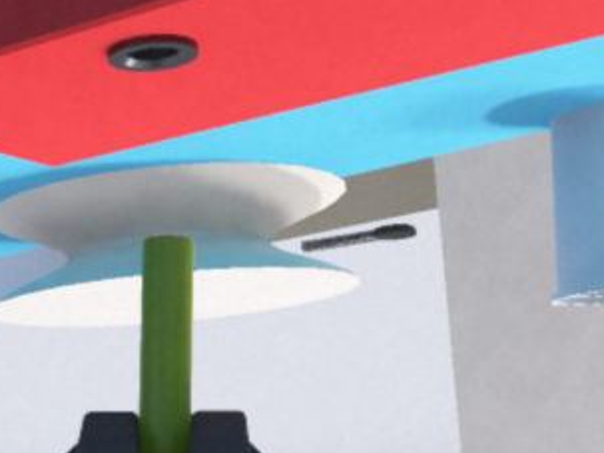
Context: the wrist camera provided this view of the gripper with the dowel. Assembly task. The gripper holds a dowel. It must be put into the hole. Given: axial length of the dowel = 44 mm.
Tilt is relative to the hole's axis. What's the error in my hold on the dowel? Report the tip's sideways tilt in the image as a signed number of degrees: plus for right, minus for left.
6°

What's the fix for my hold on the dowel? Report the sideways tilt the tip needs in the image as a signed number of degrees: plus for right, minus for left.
-6°

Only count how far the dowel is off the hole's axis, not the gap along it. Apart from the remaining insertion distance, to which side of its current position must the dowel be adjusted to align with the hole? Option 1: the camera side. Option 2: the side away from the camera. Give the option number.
2

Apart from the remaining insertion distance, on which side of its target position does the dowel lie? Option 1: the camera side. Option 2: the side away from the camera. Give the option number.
1
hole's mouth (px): [153, 57]
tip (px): [168, 239]
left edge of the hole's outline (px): [127, 60]
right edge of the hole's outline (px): [179, 55]
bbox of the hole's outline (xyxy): [127, 49, 179, 66]
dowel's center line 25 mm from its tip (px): [164, 439]
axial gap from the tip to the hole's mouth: 24.3 mm
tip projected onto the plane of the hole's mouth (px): [151, 48]
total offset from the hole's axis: 4.0 mm
